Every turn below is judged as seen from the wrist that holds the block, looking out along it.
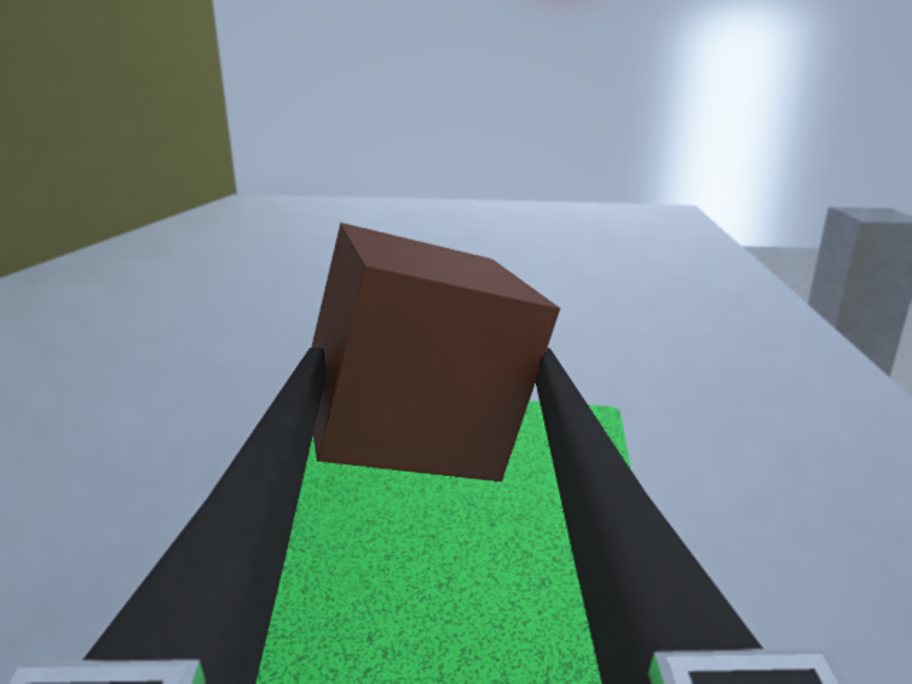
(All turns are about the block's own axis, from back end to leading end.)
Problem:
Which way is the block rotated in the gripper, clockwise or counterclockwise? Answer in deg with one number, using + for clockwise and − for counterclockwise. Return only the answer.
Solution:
15.5
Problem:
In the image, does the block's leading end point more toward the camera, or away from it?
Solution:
Away
